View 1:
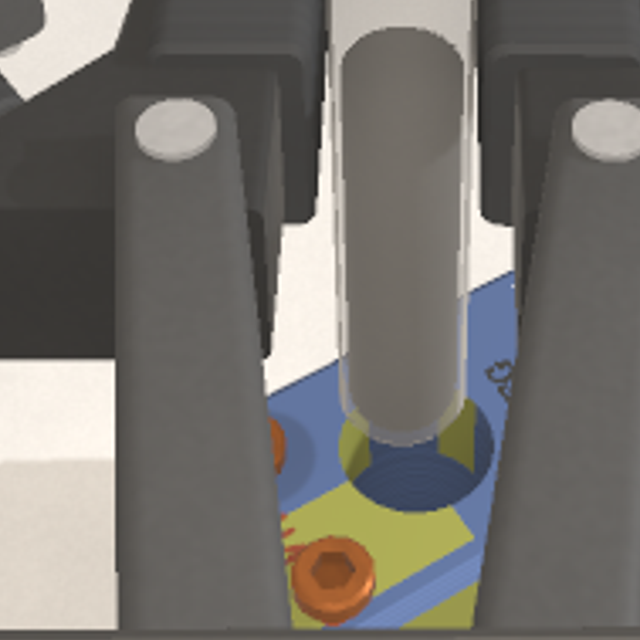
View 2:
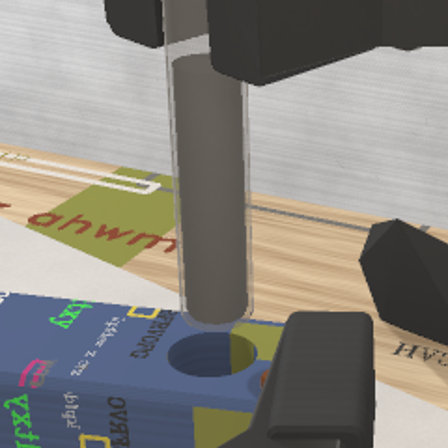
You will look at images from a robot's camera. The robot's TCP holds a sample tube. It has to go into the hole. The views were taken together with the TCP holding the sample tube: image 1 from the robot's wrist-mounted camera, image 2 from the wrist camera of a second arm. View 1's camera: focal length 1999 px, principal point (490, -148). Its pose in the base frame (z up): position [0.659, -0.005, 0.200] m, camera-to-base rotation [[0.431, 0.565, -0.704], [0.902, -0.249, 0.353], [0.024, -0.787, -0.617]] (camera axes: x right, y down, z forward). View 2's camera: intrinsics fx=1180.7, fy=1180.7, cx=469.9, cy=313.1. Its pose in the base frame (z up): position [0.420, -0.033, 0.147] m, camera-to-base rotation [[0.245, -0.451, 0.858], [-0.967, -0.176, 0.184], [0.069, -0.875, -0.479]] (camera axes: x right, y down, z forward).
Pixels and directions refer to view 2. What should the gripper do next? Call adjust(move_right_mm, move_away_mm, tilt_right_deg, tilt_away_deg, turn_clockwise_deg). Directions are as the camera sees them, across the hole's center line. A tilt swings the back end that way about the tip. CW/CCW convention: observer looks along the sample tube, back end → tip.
adjust(-1.0, 0.7, 0, 0, 0)
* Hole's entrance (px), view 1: (416, 444)
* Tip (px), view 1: (402, 397)
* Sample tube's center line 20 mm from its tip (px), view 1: (402, 239)
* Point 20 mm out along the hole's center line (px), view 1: (416, 295)
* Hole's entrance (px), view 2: (212, 353)
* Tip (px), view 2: (217, 315)
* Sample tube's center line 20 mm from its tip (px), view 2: (212, 191)
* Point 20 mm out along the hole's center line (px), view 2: (207, 235)
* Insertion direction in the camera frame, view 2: [-0.07, 0.87, 0.48]
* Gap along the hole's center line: 7 mm
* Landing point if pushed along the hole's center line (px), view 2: (219, 356)
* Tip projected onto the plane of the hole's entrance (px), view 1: (402, 447)
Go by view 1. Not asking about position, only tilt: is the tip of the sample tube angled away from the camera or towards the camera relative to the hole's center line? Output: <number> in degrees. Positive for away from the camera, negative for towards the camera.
0
